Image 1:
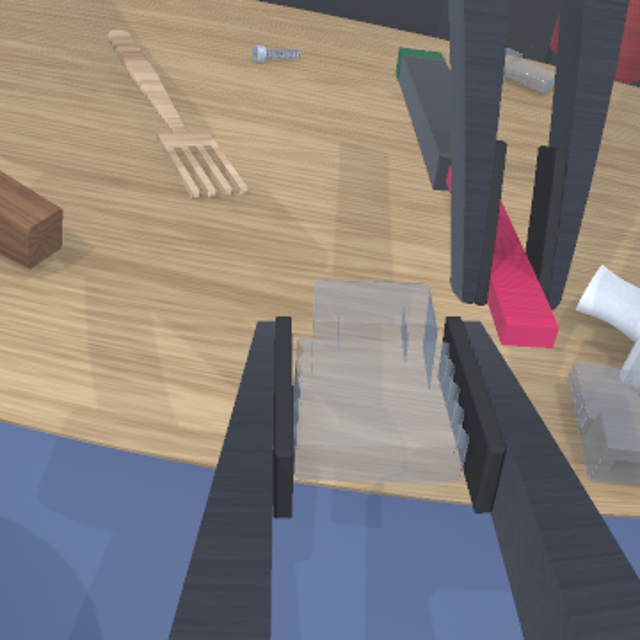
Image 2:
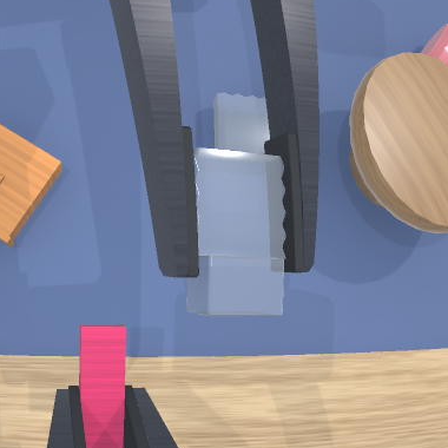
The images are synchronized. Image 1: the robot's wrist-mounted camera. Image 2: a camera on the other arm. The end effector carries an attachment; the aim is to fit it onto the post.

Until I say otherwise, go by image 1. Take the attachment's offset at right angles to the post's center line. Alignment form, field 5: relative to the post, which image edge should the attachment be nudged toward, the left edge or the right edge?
Right edge
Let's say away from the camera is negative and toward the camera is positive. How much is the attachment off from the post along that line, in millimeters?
+13.5 mm
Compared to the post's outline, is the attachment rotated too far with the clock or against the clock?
against
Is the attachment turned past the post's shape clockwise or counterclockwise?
counterclockwise
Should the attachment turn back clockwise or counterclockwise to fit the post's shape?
clockwise
